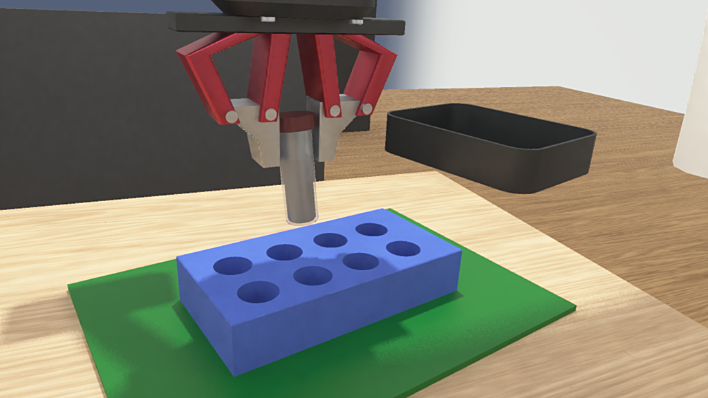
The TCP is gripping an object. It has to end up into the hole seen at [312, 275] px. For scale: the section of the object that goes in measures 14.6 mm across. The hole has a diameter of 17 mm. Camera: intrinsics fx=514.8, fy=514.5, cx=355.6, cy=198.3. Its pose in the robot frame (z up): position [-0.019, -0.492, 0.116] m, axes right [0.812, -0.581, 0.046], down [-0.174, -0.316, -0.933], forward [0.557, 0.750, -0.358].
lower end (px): (302, 220)
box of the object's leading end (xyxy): [287, 215, 317, 226]
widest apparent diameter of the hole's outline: 39 px
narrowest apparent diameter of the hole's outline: 20 px
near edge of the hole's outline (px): (313, 285)
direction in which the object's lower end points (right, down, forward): [0.06, 0.95, 0.32]
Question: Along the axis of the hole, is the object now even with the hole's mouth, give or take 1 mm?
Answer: no
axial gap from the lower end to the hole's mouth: 19.4 mm
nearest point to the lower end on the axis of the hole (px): (313, 234)
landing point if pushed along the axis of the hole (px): (301, 259)
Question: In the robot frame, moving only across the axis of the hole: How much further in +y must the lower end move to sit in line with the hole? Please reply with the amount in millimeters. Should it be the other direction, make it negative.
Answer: -15.0
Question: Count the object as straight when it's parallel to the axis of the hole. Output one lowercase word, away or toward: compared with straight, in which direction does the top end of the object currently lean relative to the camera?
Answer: away
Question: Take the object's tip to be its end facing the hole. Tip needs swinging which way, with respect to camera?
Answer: Away from the camera.
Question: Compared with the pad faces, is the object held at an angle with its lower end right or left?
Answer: right
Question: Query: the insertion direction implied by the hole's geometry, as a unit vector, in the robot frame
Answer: [0.00, 0.00, -1.00]
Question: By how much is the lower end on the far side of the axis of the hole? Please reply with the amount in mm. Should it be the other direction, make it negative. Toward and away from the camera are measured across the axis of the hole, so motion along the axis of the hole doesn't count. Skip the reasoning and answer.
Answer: 14.5
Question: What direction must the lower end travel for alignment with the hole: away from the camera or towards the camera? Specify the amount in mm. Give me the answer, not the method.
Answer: 14.5 mm towards
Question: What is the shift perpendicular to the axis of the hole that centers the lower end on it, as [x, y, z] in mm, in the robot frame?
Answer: [-3.2, -15.0, 0.0]
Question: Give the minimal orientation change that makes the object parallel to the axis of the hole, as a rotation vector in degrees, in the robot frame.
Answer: [5, 3, 0]
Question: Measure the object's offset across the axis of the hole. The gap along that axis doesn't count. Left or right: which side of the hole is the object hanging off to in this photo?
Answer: left
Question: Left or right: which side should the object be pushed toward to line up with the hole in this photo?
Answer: right
